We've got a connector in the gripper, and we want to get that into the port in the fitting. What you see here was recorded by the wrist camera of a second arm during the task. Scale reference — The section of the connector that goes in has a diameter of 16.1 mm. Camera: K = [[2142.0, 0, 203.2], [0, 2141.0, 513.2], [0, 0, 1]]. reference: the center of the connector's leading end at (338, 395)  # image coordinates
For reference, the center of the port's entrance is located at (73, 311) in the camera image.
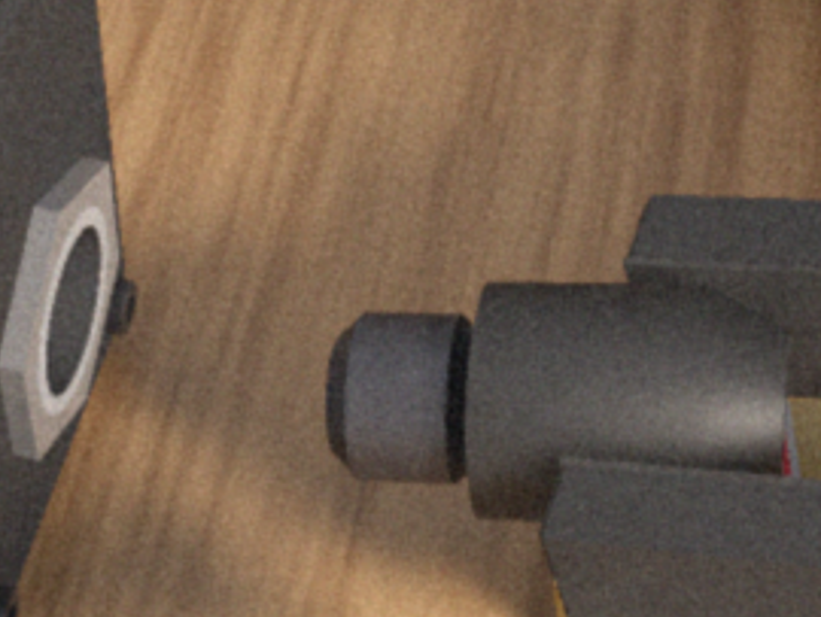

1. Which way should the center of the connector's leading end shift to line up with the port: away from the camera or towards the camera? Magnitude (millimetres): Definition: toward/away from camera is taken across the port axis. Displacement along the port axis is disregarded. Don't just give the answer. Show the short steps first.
Tip at (338, 395), port at (73, 311)
Gap along the axis ≈ 26.1 mm
Pushed straight in, it lands at (77, 338)
Its miss has a component of 9.5 px away from the camera
Scale that way ≈ 2.6 px/mm
Offset = 9.5 / 2.6 = 3.7 mm
Final answer: Towards, 3.7 mm

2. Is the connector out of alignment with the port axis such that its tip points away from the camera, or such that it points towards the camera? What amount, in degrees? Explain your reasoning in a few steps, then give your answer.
If it were straight, the connector would be seen about 83° from end-on
It's seen about 78° from end-on
Its tail end leans 83 - 78 = 5° towards the camera, so its tip points away from the camera
Final answer: Away, 5 degrees

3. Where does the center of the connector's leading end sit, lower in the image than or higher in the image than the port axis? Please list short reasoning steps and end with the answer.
Tip at (338, 395), port at (73, 311)
Gap along the axis ≈ 26.1 mm
Pushed straight in, it lands at (77, 338)
Its miss has a component of 25.2 px down in the image
Scale that way ≈ 10.41 px/mm
Offset = 25.2 / 10.41 = 2.4 mm
Final answer: Lower

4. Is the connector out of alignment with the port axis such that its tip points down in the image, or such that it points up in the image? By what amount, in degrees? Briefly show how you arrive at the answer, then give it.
Tip at (338, 395)
30 mm back along its center line: (659, 406)
If it were straight, that would be at (652, 464)
The difference has a component of 58.2 px up in the image
At about 10.91 px/mm, that's 58.2 / 10.91 = 5.3 mm
Its tail end leans asin(5.3 / 30) = 10° that way, so its tip points down in the image
Final answer: Down, 10 degrees
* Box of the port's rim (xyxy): [44, 224, 101, 397]
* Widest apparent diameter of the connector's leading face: 118 px
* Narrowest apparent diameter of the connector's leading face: 25 px
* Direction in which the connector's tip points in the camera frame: [-0.96, -0.05, 0.27]
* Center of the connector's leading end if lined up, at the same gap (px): (338, 369)
